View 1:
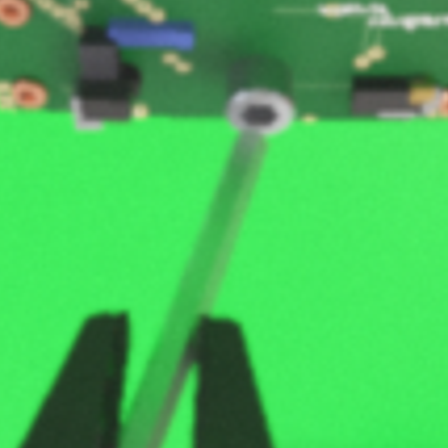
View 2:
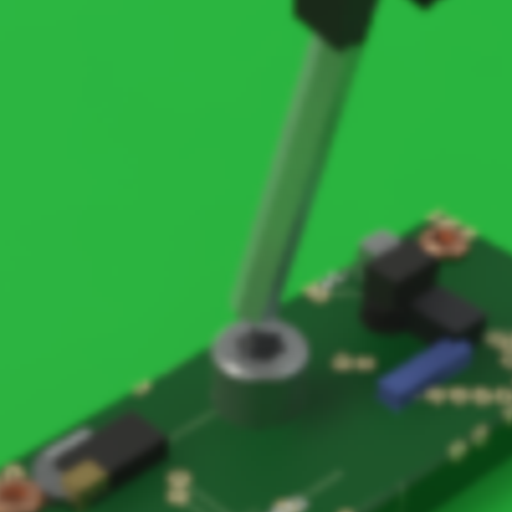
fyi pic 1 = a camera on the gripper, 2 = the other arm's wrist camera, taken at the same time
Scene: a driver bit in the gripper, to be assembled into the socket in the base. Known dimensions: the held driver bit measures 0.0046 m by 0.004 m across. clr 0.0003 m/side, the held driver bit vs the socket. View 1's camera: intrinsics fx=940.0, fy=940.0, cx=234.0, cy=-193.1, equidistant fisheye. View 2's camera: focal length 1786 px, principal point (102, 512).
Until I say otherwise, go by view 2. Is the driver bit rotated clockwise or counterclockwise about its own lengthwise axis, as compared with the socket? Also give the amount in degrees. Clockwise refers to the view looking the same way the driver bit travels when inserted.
Hard to tell from this view: probably between 20° clockwise and 11° counterclockwise. A closer look or another angle would help.

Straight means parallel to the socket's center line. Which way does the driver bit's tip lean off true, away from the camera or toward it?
Toward

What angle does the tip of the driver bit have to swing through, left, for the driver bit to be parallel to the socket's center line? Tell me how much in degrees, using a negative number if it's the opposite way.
-13

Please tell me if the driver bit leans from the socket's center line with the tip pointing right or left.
Left

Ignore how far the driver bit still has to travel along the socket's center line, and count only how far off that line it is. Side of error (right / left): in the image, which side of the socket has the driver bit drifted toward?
Left

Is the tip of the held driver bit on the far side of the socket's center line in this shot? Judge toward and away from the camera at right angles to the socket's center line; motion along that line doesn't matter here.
Yes

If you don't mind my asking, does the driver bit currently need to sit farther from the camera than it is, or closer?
closer
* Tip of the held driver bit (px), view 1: (252, 138)
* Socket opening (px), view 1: (259, 115)
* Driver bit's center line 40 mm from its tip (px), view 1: (153, 406)
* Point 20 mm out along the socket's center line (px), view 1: (259, 247)
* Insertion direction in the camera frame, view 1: [0.02, -0.52, 0.85]
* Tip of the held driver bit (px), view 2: (251, 313)
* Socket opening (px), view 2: (260, 345)
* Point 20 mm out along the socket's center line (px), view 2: (269, 165)
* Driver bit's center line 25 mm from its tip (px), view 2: (328, 71)
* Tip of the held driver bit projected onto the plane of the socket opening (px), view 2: (250, 331)
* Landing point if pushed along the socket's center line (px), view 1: (252, 126)
